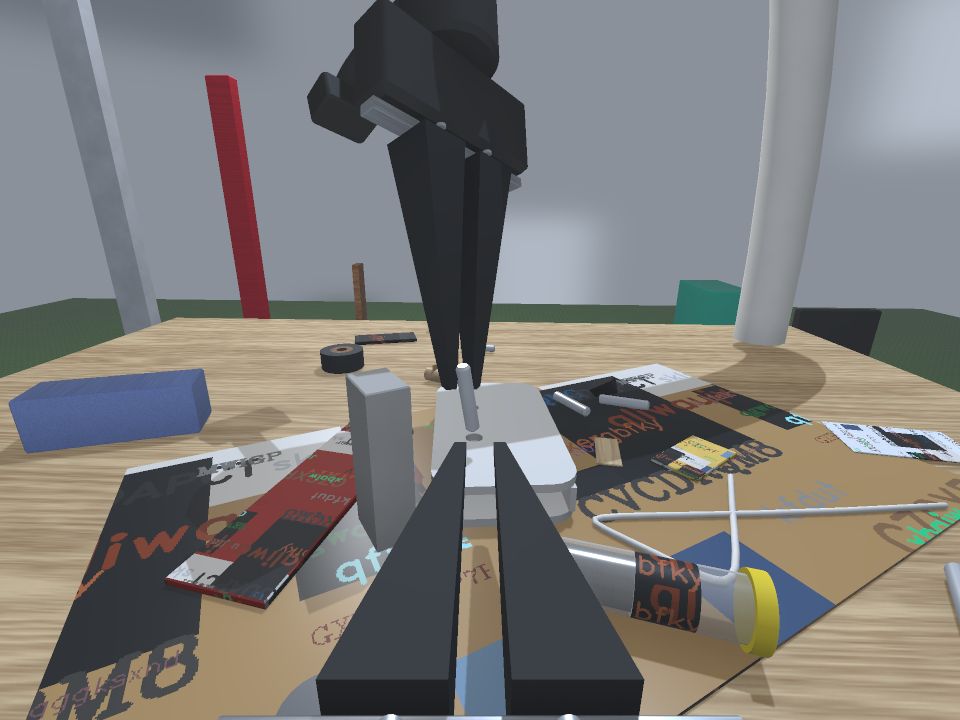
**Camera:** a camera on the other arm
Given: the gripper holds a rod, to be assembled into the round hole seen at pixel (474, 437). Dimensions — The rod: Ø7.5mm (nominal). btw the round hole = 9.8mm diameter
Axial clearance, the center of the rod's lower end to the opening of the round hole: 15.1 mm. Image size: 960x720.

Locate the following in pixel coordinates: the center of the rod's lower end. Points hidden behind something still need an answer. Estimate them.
(472, 429)

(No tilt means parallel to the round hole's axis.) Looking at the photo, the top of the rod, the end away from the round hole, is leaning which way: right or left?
left

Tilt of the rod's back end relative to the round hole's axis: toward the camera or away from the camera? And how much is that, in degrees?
Toward, 8.8°

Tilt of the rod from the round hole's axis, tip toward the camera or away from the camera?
Away

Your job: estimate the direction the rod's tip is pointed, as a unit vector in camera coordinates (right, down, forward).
[0.13, 0.88, 0.46]

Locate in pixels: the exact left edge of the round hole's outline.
(465, 437)

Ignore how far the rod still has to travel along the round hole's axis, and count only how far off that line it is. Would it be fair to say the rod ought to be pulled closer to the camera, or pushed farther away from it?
pushed

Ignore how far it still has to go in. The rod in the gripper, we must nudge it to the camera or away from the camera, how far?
Away from the camera, 19.0 mm.

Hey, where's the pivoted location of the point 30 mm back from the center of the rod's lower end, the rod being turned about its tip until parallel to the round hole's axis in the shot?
(473, 375)

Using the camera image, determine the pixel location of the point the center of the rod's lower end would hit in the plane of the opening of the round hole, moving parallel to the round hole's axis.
(472, 454)

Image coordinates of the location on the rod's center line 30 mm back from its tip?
(464, 380)
